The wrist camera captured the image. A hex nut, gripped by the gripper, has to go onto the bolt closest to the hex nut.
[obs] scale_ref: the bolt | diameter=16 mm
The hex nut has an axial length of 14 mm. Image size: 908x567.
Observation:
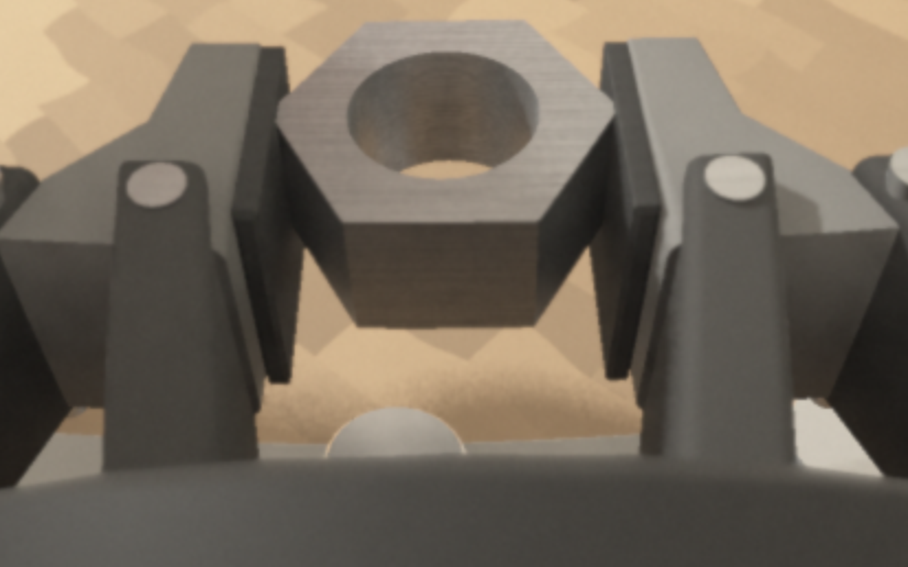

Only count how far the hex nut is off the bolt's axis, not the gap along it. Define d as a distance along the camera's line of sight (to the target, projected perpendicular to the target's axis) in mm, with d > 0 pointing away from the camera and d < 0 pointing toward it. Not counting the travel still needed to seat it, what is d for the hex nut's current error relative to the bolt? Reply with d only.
8.3

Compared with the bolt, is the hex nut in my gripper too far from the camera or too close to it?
It's too far from the camera.

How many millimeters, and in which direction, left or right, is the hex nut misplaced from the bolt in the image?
6.6 mm, right

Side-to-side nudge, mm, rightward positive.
-6.6 mm

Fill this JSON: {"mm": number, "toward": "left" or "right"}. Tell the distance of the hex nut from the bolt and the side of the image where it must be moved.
{"mm": 6.6, "toward": "left"}
